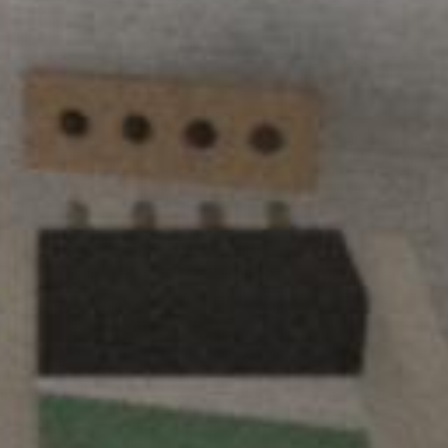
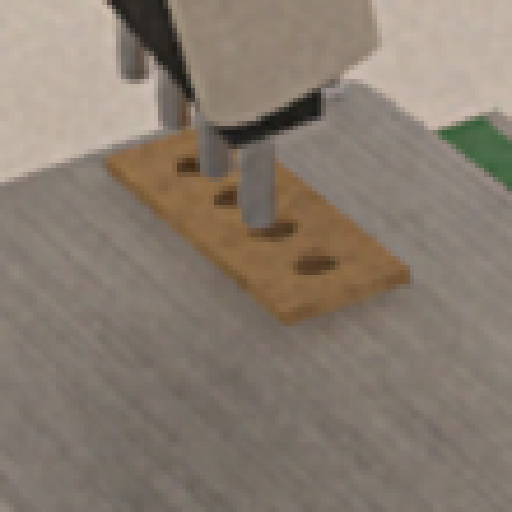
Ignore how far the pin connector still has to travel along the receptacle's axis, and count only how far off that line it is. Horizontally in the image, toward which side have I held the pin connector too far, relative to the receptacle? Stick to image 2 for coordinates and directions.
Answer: The left.
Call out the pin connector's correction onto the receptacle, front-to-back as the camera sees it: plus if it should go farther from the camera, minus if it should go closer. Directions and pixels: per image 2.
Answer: +5 mm
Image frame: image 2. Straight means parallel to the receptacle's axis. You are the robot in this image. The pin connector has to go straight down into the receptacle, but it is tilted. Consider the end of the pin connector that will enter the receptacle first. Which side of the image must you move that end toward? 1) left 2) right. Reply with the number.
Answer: 2
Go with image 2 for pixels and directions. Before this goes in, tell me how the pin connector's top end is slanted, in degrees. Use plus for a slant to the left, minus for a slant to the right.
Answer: -4°
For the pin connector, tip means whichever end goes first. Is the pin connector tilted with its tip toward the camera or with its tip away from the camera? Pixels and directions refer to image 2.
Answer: It's tilted 12° with its tip away from the camera.
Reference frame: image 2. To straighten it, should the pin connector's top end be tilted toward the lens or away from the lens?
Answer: Away from the lens, 12 degrees.
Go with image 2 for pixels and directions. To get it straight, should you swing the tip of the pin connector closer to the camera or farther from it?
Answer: closer
